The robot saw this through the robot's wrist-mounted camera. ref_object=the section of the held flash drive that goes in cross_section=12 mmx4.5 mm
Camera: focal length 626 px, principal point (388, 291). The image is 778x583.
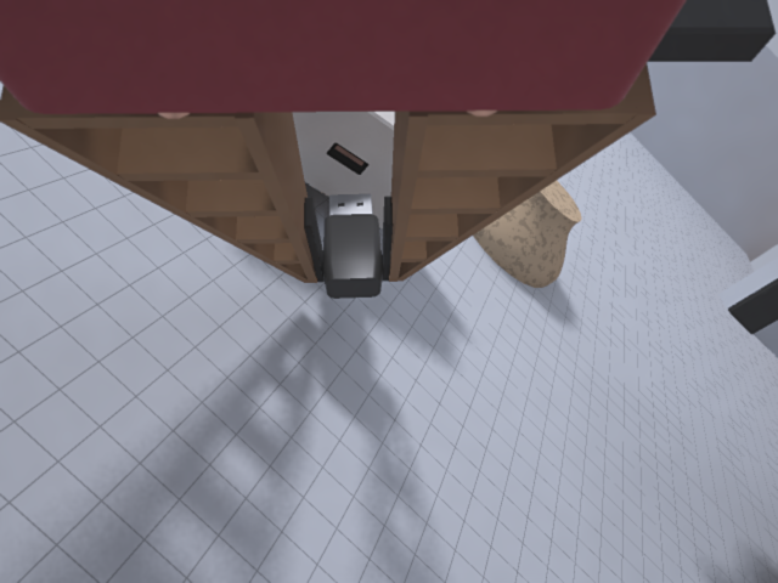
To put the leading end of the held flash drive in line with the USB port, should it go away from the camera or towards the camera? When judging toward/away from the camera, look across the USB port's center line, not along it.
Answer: Towards
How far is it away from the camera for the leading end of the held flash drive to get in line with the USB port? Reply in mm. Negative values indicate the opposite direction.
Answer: -7.5
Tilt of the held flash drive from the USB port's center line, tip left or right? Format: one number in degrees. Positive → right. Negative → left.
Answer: -1.6
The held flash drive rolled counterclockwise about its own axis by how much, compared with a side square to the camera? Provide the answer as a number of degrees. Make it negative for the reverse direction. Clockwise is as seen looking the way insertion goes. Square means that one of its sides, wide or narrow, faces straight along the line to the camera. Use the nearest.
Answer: 0.2
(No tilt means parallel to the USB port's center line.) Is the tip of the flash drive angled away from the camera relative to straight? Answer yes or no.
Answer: yes
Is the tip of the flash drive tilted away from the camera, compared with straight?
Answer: Yes
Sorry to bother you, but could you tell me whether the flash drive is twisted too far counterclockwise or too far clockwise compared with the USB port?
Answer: Counterclockwise
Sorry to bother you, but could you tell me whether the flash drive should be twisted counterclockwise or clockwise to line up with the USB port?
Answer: Clockwise
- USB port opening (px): (347, 159)
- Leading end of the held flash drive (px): (350, 200)
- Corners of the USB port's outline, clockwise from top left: (335, 141), (369, 164), (359, 175), (325, 153)
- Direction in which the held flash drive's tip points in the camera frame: [-0.06, -0.65, 0.75]
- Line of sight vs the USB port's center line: 31.5°
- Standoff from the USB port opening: 10.1 mm
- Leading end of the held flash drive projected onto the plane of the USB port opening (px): (351, 180)
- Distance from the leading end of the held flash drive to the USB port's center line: 7.6 mm
